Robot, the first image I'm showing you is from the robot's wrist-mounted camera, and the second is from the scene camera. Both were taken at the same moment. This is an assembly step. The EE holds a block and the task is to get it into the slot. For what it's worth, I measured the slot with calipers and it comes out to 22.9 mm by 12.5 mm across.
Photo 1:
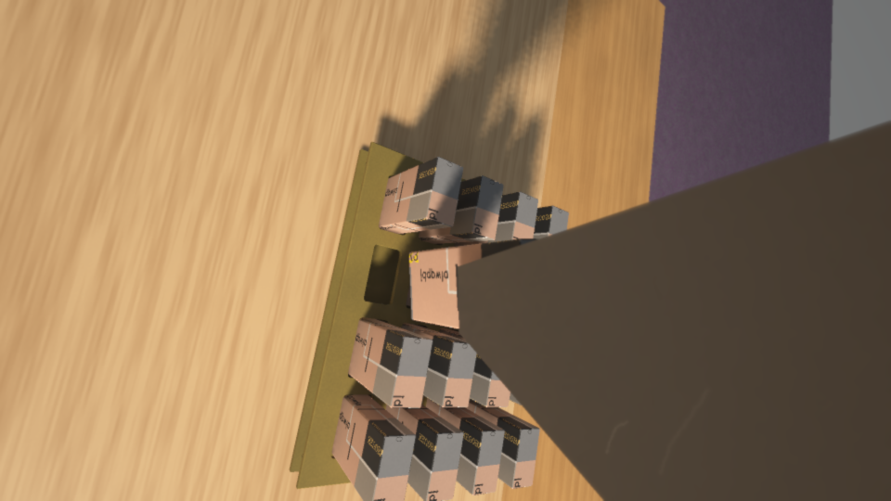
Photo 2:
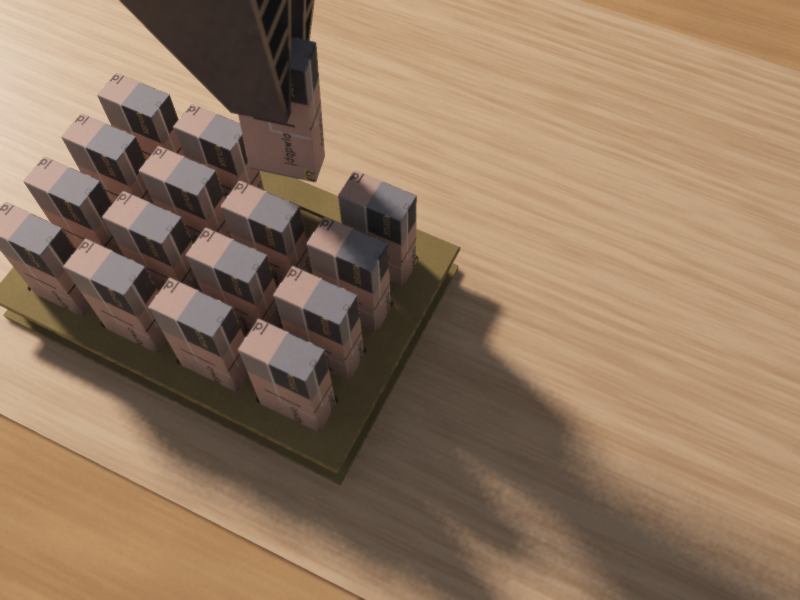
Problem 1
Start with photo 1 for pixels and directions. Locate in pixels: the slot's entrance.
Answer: (383, 274)

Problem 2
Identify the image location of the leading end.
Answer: (424, 284)

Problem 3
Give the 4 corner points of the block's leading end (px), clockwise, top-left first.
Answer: (408, 252), (437, 251), (440, 316), (411, 319)

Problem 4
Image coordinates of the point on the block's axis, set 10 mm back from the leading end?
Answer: (441, 285)

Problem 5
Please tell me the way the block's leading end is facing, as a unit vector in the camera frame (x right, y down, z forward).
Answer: [-0.55, 0.06, 0.83]

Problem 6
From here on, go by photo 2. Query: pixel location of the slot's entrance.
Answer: (304, 225)

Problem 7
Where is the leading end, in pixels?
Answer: (287, 162)

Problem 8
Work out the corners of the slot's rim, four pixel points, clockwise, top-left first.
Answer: (284, 199), (343, 224), (325, 252), (266, 226)

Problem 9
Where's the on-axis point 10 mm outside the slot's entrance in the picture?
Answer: (301, 208)

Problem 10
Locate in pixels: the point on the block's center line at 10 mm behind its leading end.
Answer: (284, 141)

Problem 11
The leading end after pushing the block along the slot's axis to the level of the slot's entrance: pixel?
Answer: (299, 223)

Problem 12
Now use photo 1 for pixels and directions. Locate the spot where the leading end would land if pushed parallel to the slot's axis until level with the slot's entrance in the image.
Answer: (382, 279)

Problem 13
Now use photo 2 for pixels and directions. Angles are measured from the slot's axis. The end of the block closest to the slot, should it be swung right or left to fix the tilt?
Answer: It should be swung right.

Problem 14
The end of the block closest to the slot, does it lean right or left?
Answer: It leans left.

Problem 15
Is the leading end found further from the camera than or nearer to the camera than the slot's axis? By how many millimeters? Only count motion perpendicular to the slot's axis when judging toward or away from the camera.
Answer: 1.3 mm further

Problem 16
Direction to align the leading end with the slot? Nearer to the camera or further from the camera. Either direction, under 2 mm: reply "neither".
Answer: neither

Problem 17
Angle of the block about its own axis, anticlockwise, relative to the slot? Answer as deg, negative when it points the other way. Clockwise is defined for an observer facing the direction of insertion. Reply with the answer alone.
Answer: 13

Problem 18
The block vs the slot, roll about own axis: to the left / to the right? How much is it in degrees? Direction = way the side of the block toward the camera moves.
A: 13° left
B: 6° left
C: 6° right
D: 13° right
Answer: D

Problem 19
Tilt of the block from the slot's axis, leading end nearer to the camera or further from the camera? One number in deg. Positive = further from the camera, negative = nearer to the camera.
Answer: 2
